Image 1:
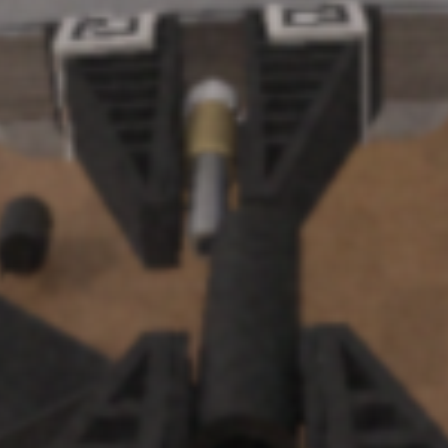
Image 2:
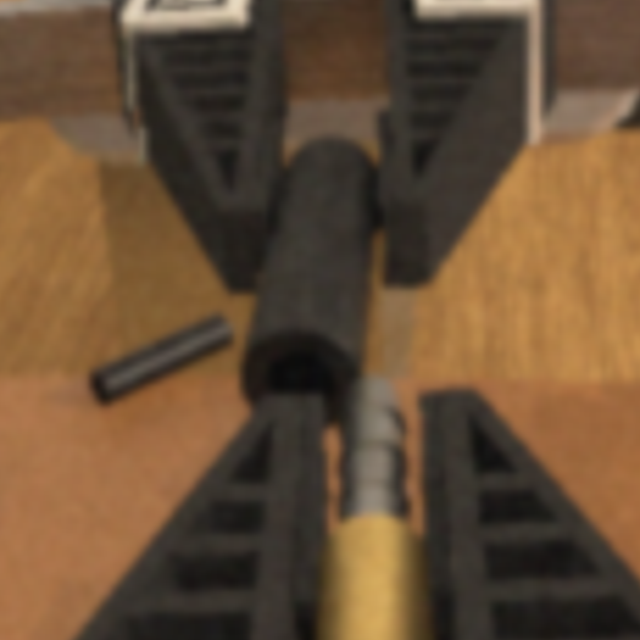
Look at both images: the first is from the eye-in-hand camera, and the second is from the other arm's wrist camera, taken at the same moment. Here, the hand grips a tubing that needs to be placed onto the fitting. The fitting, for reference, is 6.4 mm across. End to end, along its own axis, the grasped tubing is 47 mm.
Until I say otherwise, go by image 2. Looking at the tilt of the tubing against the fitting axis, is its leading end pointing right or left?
Left

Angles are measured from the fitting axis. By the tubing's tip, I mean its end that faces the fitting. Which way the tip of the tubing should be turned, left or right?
It should be turned to the right.

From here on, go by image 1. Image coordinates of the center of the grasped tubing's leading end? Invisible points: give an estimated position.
[257, 243]

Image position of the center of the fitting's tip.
[207, 246]

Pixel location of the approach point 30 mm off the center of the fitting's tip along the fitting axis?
[203, 369]

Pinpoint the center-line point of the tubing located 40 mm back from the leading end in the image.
[246, 420]

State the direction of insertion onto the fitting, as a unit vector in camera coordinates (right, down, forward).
[0.00, -0.61, 0.80]

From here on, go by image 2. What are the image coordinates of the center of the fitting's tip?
[372, 398]

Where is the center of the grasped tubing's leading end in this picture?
[300, 382]

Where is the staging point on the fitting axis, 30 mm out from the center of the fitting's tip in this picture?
[370, 257]

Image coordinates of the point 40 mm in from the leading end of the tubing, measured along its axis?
[328, 205]

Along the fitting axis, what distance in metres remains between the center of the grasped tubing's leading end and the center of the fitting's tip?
0.0019 m

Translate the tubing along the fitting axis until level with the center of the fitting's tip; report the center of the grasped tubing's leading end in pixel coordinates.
[300, 392]

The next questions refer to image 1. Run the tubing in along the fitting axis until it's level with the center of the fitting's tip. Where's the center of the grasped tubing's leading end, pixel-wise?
[257, 237]
